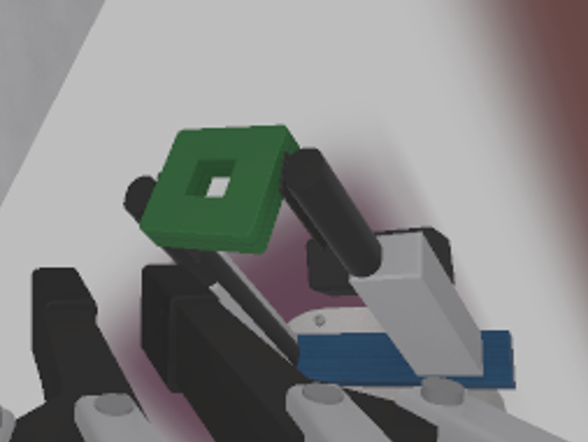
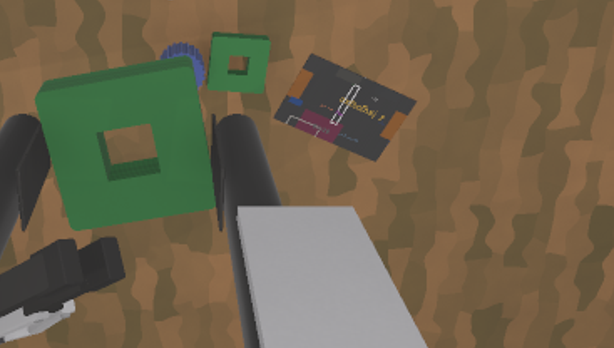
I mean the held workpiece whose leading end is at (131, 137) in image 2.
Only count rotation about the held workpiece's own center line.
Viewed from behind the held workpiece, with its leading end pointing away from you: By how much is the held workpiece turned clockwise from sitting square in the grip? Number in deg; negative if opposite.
-10.6
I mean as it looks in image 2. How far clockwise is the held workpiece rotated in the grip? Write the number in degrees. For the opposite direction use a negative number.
-10.6
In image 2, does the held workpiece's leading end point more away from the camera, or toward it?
Away
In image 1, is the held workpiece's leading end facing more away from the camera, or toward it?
Toward
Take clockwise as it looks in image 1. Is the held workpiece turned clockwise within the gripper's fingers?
Yes
